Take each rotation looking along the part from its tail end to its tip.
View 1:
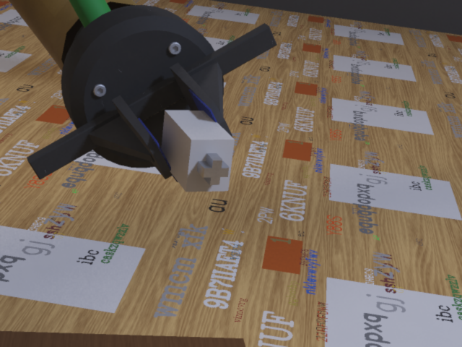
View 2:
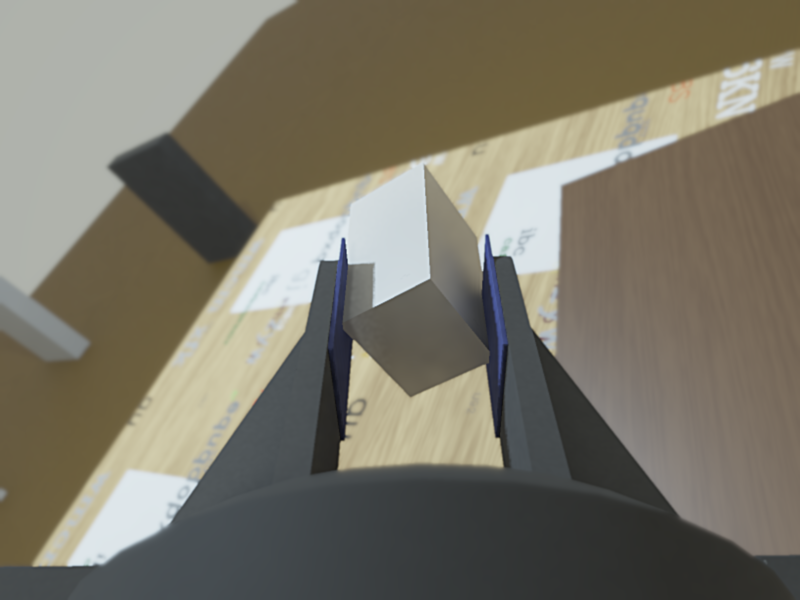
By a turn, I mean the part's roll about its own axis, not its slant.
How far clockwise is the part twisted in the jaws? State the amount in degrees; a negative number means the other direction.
-32
